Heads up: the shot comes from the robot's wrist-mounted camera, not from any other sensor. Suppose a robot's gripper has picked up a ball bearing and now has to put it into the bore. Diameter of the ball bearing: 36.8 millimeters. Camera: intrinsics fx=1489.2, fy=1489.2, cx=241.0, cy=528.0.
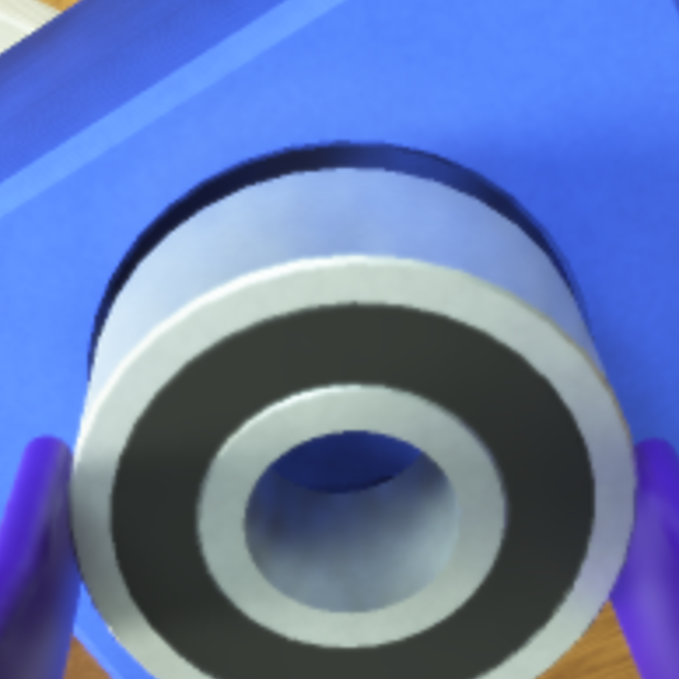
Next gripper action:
It's lined up and straight, so guide it straight in.
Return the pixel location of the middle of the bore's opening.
(339, 386)
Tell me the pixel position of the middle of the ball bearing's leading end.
(340, 411)
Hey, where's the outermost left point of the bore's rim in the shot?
(98, 411)
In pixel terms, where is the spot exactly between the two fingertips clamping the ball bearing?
(345, 511)
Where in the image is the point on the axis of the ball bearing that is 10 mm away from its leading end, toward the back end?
(347, 481)
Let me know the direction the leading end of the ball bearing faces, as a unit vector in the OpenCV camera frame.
[0.01, -0.54, 0.84]
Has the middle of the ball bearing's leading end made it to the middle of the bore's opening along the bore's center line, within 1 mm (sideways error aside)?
no
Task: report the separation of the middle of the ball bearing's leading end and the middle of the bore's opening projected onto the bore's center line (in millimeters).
3.8
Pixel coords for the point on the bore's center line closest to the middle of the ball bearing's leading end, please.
(341, 411)
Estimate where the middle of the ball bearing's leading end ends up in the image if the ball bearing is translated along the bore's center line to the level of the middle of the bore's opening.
(338, 387)
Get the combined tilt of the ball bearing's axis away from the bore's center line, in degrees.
1
